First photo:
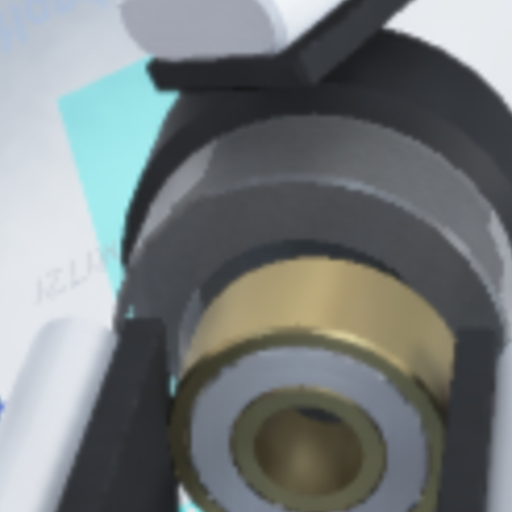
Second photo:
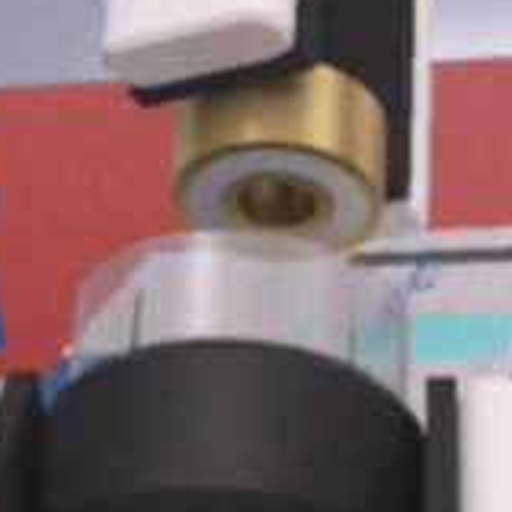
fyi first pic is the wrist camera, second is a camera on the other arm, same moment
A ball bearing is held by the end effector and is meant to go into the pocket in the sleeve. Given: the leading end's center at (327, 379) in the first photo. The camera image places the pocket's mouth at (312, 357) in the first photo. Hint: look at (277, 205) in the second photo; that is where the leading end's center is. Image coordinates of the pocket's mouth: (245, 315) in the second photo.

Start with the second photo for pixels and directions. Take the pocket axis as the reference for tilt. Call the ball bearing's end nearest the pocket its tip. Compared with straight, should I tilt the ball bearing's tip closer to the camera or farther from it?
Farther from the camera.
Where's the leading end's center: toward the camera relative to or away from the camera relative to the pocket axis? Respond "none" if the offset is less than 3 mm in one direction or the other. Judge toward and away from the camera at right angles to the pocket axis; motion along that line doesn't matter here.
toward
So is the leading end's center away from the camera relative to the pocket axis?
no
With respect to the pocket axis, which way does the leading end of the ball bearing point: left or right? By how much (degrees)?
0°
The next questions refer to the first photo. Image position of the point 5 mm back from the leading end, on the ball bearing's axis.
(316, 422)
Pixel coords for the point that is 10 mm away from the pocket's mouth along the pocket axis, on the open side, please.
(293, 437)
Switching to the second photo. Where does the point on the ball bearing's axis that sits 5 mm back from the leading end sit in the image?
(279, 155)
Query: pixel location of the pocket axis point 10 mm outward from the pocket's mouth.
(251, 211)
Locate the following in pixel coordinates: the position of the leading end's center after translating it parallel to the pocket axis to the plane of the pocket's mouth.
(272, 295)
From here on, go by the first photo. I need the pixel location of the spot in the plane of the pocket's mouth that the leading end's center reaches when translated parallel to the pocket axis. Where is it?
(342, 313)
